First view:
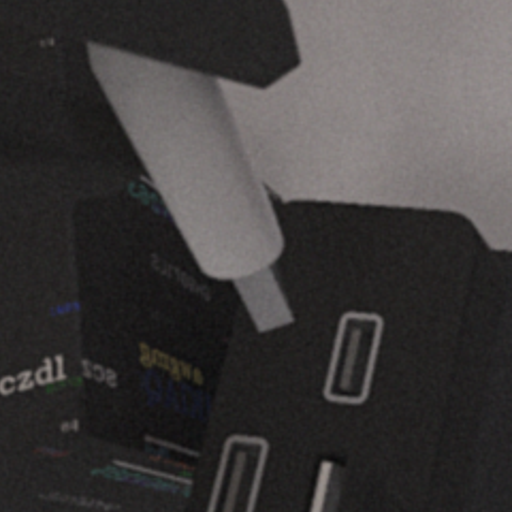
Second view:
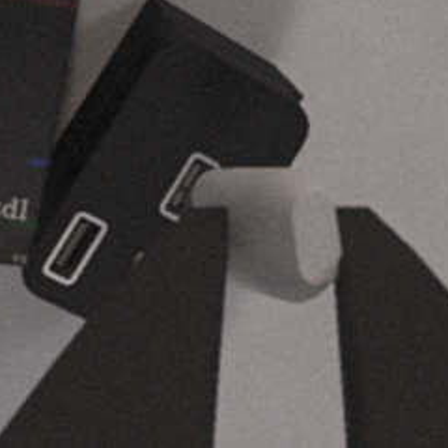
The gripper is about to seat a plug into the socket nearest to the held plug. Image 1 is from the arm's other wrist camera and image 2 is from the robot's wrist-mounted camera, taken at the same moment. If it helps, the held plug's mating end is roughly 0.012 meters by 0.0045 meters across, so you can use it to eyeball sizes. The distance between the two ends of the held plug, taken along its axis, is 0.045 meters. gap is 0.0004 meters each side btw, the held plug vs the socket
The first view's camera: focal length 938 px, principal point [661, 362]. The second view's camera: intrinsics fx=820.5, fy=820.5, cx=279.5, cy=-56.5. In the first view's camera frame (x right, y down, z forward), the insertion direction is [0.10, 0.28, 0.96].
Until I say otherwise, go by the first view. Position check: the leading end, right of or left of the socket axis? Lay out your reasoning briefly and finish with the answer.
Leading end at [268, 297], socket at [353, 357]
Gap along the axis ≈ 22.3 mm
Pushed straight in, it lands at [339, 346]
Its miss has a component of 15.9 px left
Scale that way ≈ 6.16 px/mm
Offset = 15.9 / 6.16 = 2.6 mm
So: Left
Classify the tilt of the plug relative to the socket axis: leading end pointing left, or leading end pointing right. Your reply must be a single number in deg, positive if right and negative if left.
-5
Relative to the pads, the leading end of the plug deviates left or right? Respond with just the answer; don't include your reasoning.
Left
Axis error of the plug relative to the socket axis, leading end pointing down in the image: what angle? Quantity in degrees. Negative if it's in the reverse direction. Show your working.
Leading end at [268, 297]
30 mm back along its center line: [177, 110]
If it were straight, that would be at [123, 198]
The difference has a component of 99.2 px up in the image
At about 8.57 px/mm, that's 99.2 / 8.57 = 11.6 mm
Its tail end leans asin(11.6 / 30) = 23° that way, so its leading end points down in the image
So: 23
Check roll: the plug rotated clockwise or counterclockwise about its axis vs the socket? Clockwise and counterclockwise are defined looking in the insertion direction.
Counterclockwise
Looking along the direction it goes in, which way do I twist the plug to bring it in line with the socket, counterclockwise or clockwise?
Twist it 35° clockwise.
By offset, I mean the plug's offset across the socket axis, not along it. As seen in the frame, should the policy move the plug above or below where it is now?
Below
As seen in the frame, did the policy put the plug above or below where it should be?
Above
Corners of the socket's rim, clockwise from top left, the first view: [346, 317], [378, 320], [361, 398], [328, 395]
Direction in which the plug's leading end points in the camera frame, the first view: [0.00, 0.63, 0.78]
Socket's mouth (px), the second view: [190, 188]
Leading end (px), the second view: [195, 219]
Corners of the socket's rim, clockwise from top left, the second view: [195, 156], [217, 167], [184, 220], [162, 209]
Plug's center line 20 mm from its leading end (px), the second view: [240, 226]
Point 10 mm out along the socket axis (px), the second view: [195, 207]
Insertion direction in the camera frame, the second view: [-0.22, -0.08, 0.97]
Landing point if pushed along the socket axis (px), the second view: [182, 175]
